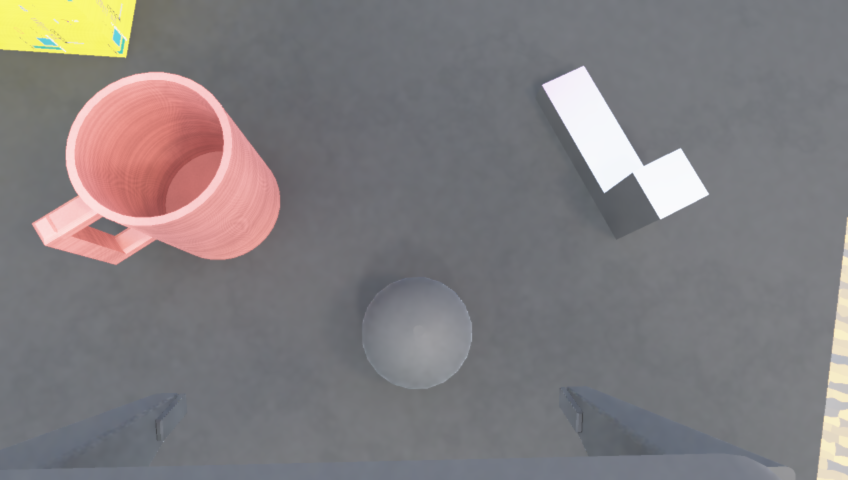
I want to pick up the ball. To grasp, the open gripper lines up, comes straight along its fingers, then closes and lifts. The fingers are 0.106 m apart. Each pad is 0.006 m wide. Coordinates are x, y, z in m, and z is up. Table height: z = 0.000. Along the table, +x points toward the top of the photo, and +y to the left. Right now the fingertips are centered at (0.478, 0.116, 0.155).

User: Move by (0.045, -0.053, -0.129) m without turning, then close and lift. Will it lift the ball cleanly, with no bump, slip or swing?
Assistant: No.
